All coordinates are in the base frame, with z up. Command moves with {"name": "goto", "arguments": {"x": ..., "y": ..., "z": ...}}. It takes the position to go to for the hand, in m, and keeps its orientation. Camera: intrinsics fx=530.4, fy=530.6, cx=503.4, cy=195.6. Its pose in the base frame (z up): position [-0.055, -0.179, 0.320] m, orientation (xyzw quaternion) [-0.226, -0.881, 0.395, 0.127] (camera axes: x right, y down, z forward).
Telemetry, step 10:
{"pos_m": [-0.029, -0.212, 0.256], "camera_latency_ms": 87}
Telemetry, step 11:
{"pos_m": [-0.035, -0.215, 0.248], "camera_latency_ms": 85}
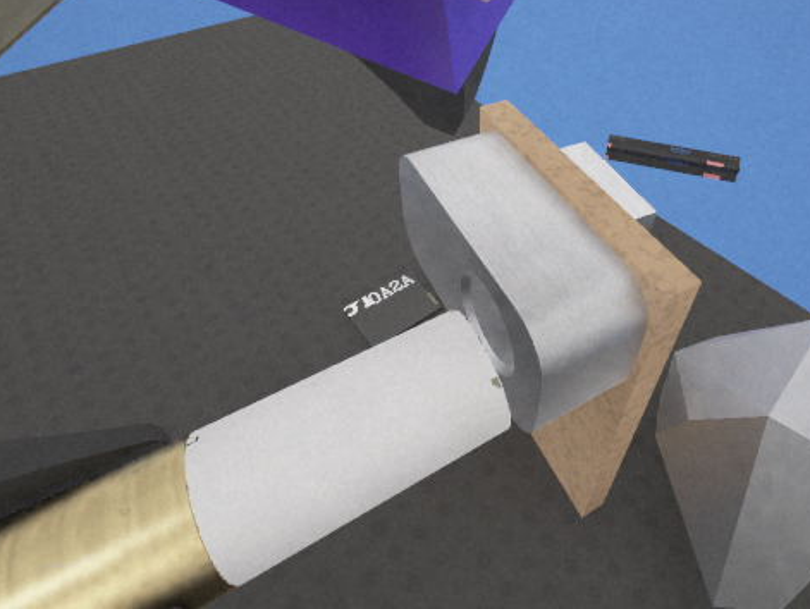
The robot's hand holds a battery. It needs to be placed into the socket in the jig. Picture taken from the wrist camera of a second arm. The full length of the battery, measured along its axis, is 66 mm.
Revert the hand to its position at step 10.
{"name": "goto", "arguments": {"x": -0.029, "y": -0.212, "z": 0.256}}
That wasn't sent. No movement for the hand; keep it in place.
{"name": "goto", "arguments": {"x": -0.035, "y": -0.215, "z": 0.248}}
